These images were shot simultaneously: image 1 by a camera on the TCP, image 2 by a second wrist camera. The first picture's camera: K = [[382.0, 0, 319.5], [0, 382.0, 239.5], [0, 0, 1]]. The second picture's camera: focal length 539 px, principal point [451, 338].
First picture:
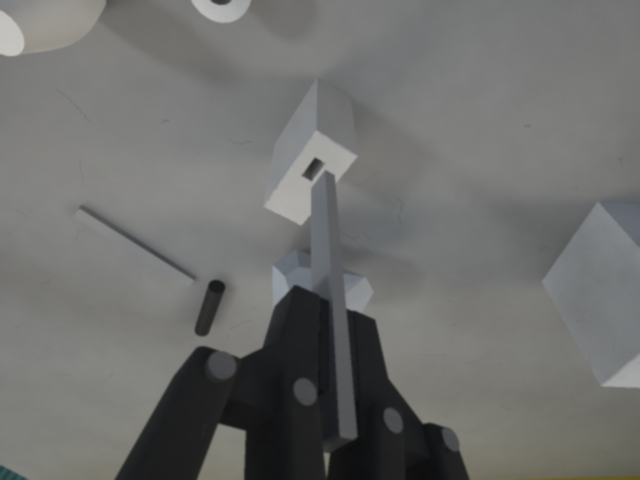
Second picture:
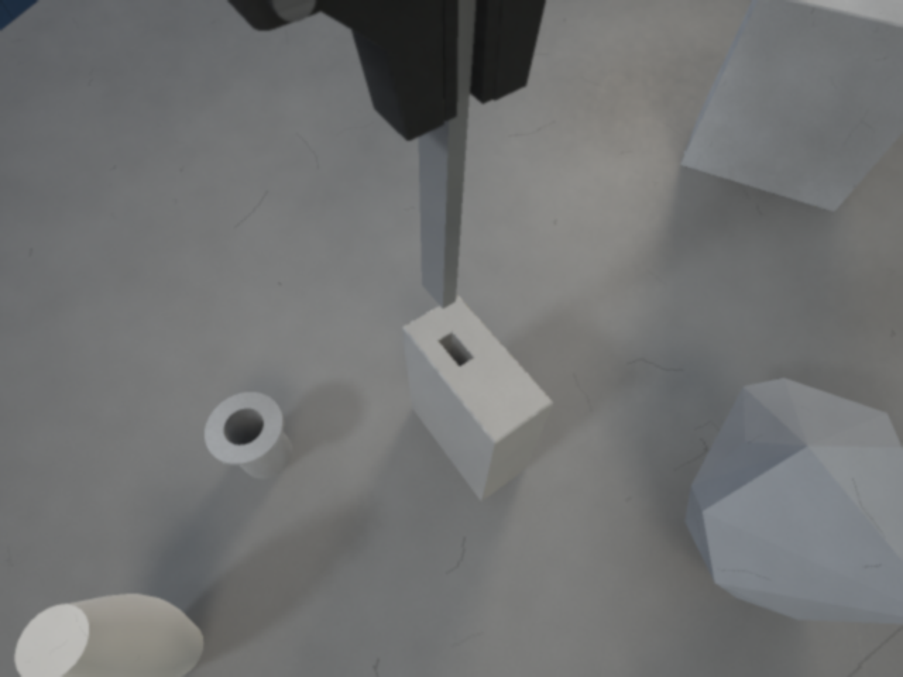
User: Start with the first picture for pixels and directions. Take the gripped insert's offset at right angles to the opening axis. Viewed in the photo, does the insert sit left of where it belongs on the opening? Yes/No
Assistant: No

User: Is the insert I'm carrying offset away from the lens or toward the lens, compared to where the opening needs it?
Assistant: It's offset toward the lens.
